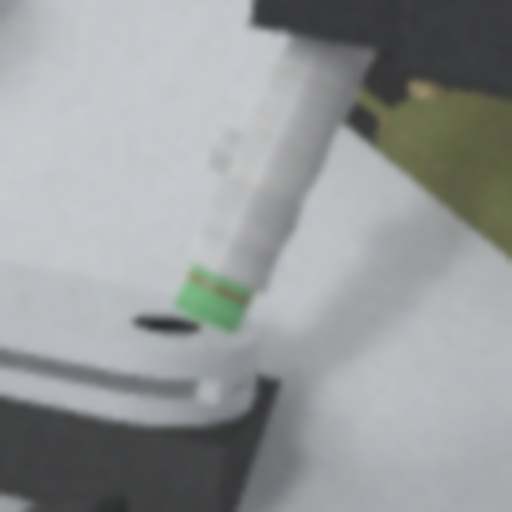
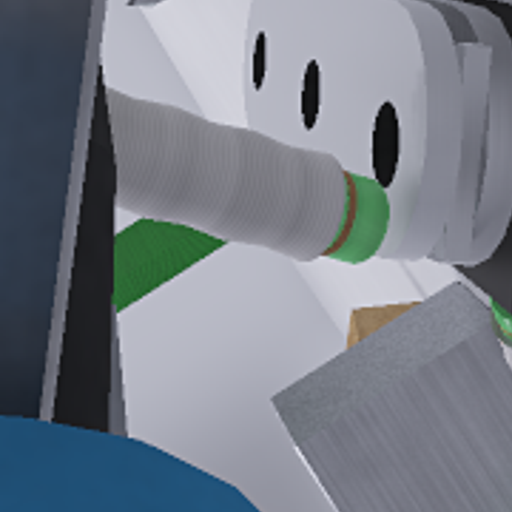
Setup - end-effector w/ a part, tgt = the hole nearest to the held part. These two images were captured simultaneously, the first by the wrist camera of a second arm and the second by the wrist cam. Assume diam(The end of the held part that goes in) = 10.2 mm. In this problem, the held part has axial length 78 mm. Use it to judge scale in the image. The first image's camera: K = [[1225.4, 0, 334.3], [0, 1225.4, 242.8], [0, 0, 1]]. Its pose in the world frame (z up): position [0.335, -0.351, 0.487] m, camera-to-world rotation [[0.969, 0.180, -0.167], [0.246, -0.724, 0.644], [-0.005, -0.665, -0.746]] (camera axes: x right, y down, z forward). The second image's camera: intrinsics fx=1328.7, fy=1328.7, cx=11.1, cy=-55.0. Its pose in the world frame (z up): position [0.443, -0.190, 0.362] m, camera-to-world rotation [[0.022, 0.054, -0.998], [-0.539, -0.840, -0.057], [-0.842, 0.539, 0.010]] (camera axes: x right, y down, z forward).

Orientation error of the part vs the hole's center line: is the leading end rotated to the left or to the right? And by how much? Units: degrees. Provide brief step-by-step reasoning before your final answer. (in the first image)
Leading end at (205, 319)
30 mm back along its center line: (291, 132)
If it were straight, that would be at (232, 115)
The difference has a component of 62.7 px to the right
At about 7.0 px/mm, that's 62.7 / 7.0 = 9.0 mm
Its back end leans asin(9.0 / 30) = 17° that way, so its leading end points to the left
=> 17° left

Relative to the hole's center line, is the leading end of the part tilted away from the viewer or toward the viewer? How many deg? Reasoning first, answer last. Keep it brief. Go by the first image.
If it were straight, the part would be seen about 74° from end-on
It's seen about 84° from end-on
Its back end leans 84 - 74 = 10° away from the viewer, so its leading end points toward the viewer
=> 10° toward

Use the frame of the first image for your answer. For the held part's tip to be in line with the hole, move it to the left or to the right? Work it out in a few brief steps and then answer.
Leading end at (205, 319), hole at (166, 324)
Gap along the axis ≈ 4.3 mm
Pushed straight in, it lands at (201, 347)
Its miss has a component of 37.4 px to the right
Scale that way ≈ 6.72 px/mm
Offset = 37.4 / 6.72 = 5.6 mm
=> left

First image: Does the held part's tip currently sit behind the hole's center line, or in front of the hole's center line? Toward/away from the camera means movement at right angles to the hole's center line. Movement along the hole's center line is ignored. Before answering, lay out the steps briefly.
The first image: leading end at (205, 319), hole at (166, 324)
The second image: leading end at (363, 221), hole at (385, 144)
Let g be the gap along the axis, d the offset away from the first image's camera, and s the offset to the right in the first image
s ≈ 5.6 mm
In the first image it looks 1.3 mm out along the axis: 0.96 g + 0.28 d = 1.3
In the second image it looks 9.2 mm across the axis (down is positive): -0.99 d - 0.11 s = 9.2
Solving: g = 4.2 mm, d = -9.9 mm
=> in front
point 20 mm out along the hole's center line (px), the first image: (182, 197)
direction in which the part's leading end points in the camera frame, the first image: [-0.42, 0.91, 0.00]
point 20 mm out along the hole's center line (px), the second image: (224, 131)
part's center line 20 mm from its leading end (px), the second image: (216, 178)
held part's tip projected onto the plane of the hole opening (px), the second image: (399, 224)

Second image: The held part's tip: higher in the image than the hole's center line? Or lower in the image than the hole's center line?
lower

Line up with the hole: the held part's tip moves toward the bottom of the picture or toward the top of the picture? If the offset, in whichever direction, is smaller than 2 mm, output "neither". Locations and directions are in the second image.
up
